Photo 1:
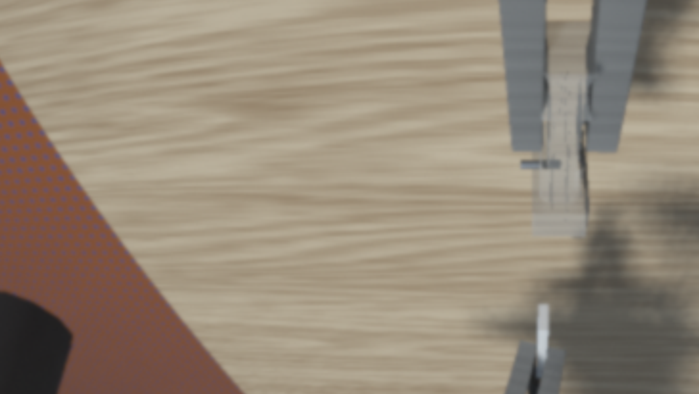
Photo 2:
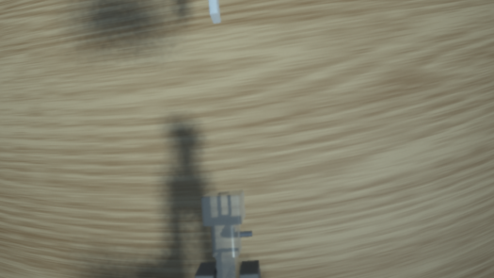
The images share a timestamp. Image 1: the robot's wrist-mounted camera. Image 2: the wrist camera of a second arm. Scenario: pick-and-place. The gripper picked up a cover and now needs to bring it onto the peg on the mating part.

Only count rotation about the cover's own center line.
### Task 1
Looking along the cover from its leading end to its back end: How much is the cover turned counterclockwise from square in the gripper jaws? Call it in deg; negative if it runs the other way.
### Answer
0
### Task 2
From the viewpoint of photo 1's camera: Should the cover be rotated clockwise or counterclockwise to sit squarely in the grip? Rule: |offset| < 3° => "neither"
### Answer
neither
